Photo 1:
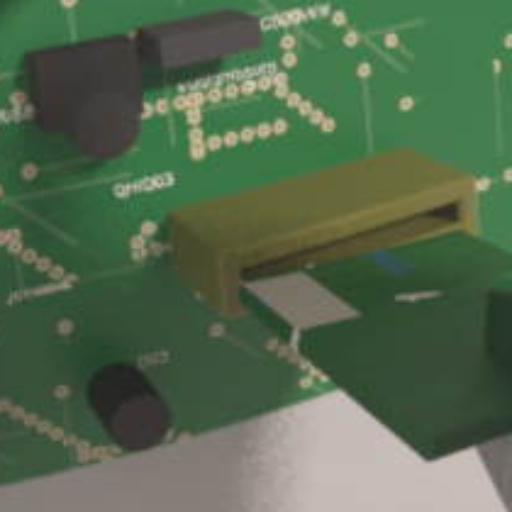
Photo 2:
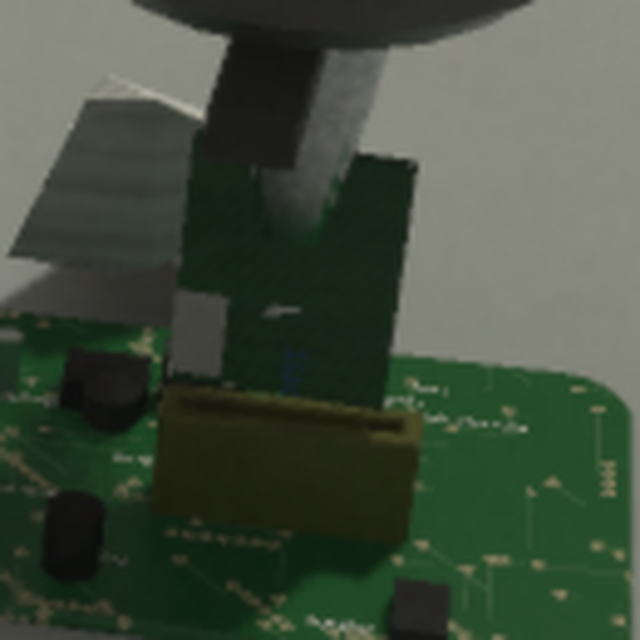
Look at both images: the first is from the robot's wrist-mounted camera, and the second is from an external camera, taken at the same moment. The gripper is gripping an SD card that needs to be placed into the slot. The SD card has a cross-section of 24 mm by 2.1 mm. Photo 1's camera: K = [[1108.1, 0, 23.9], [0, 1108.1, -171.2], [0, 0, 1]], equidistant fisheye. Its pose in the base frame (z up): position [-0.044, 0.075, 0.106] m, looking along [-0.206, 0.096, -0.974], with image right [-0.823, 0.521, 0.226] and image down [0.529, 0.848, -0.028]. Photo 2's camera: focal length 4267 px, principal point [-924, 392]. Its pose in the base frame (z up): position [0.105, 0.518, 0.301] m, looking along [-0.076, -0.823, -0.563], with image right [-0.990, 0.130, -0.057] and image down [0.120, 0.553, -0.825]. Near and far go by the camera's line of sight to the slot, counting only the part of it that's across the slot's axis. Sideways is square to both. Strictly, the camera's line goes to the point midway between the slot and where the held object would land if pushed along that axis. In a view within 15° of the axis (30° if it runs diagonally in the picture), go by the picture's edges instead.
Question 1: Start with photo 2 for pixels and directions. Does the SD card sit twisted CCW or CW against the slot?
It sits twisted 5° CW.

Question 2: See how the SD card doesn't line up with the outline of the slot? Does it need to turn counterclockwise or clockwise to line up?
counterclockwise

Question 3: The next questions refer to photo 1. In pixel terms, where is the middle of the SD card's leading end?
[354, 264]

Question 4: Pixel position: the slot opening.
[358, 247]

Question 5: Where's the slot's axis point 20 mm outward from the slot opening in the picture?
[476, 319]

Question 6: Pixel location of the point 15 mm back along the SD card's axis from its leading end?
[442, 320]

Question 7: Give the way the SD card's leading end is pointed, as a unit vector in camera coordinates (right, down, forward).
[-0.23, 0.02, 0.97]

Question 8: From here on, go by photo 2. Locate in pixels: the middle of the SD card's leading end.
[275, 390]

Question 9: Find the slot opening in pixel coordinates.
[291, 412]

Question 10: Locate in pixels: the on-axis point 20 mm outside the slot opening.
[309, 264]

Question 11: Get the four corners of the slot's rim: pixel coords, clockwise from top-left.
[183, 394], [402, 419], [401, 431], [181, 406]

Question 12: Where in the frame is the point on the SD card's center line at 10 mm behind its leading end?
[284, 316]

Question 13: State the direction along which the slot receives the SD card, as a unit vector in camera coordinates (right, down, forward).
[0.06, 0.82, 0.56]

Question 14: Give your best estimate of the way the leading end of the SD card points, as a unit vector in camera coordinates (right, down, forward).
[0.06, 0.82, 0.57]

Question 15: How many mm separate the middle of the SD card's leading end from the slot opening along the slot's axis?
3 mm

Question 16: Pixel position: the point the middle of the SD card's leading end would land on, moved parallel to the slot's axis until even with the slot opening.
[272, 411]

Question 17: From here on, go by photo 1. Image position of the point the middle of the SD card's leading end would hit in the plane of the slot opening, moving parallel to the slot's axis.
[339, 254]
